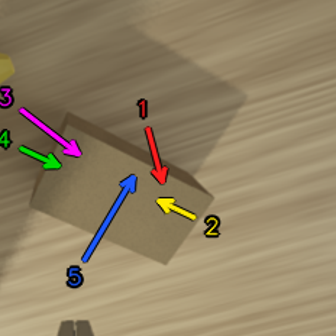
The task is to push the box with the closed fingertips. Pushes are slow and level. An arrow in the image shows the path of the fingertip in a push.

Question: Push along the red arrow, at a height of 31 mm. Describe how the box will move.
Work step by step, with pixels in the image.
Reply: The push goes from [148, 128] to [162, 181].
In the image, it goes mostly down.
The center of mass is at [116, 187].
The push's line passes right of the center of mass.
Pushing down, right of the center of mass, turns it clockwise.
Answer: It slides, and turns clockwise by about 20° (seen from above).
